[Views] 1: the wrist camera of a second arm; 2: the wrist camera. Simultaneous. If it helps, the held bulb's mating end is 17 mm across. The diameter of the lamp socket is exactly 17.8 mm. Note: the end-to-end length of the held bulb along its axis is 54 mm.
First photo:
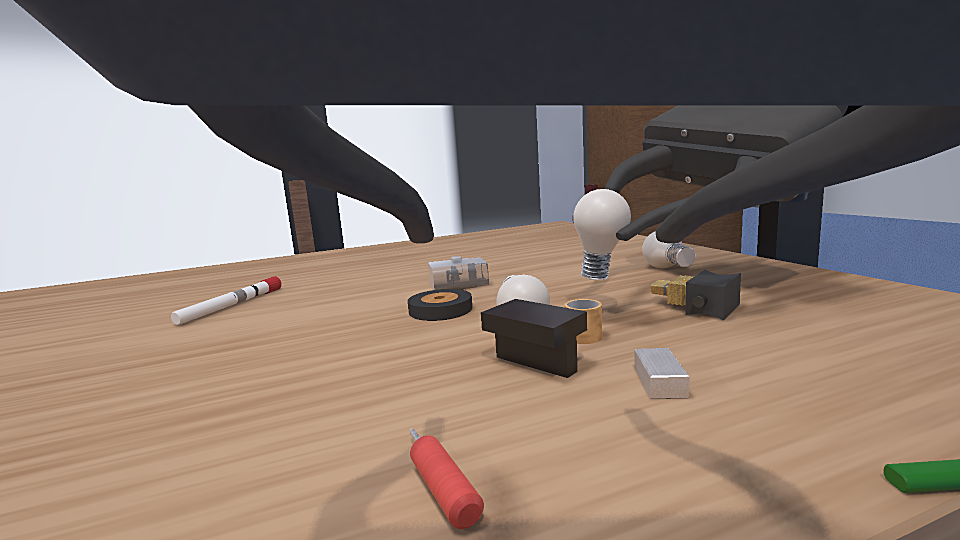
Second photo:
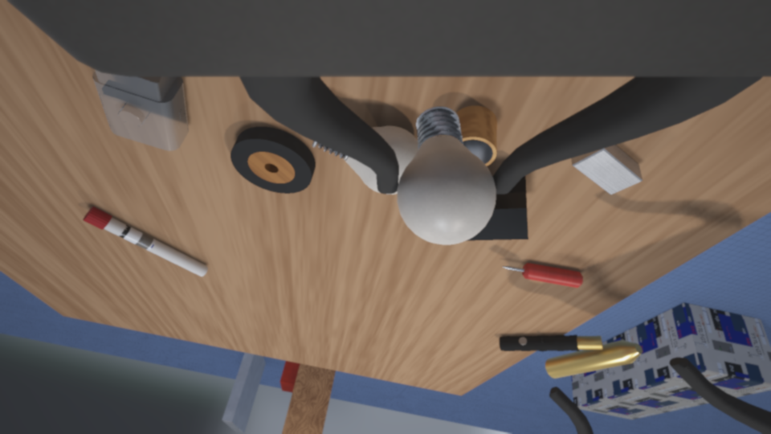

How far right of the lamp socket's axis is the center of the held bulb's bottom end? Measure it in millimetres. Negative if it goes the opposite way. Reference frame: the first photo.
7

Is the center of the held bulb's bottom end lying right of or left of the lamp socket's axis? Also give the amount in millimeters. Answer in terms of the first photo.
Right, 7 mm

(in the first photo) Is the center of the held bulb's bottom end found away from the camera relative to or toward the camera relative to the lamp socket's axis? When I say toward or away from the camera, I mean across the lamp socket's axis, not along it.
Away

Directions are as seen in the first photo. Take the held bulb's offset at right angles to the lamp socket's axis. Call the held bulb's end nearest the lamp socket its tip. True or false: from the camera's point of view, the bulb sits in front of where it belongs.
False

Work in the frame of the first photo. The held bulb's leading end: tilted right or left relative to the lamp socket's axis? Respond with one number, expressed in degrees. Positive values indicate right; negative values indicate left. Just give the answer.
-7.6

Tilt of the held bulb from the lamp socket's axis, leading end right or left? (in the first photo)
Left

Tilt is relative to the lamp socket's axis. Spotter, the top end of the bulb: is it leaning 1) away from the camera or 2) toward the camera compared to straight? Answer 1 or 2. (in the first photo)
2

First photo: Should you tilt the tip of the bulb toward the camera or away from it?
toward
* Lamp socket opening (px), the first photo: (582, 304)
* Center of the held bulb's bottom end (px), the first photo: (594, 276)
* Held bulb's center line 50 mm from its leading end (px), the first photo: (604, 195)
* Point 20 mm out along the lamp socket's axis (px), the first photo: (582, 270)
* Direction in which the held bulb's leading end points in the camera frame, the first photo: [-0.04, 0.94, 0.33]
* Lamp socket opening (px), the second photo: (472, 153)
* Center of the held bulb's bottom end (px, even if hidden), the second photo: (437, 121)
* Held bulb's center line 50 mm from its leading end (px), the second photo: (449, 226)
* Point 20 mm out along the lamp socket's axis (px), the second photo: (470, 188)
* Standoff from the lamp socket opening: 9 mm
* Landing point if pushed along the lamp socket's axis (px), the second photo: (439, 106)
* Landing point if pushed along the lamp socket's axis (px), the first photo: (594, 290)
